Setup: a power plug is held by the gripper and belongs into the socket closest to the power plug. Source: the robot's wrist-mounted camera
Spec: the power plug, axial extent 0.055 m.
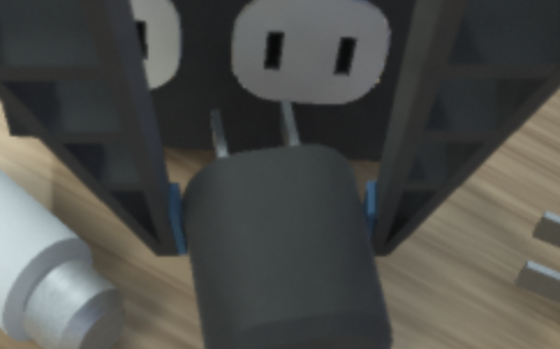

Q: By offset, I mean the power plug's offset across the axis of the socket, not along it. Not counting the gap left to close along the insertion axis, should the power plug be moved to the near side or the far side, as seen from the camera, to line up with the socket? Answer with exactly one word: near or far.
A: near
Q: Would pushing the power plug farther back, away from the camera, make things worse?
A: Yes
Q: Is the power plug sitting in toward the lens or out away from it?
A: out
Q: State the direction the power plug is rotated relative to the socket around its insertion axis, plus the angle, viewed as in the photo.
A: counterclockwise, 5°
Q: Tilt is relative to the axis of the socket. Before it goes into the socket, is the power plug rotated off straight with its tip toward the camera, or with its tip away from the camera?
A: It's rotated with its tip away from the camera.
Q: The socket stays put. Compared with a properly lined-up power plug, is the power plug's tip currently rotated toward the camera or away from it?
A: The tip is rotated 3° away from the camera.
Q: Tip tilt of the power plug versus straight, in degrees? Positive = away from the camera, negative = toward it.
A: +3°
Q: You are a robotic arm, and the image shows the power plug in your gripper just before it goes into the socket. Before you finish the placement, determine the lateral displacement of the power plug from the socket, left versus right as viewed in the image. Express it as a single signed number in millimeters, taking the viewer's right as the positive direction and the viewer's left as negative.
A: -11 mm
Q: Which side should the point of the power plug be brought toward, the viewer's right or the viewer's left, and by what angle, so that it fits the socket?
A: The viewer's right, 10°
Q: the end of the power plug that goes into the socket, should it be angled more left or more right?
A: right
